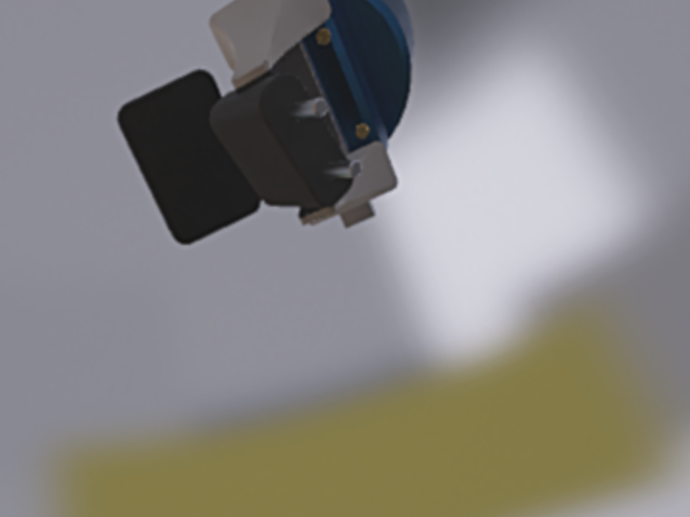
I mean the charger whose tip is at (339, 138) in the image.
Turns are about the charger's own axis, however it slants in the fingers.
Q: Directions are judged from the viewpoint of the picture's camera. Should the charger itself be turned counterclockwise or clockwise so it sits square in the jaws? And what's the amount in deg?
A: 8° clockwise

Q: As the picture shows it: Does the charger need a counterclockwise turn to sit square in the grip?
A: no

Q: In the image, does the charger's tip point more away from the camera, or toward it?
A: toward

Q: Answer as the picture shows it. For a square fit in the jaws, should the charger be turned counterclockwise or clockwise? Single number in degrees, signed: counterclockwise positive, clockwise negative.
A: -8
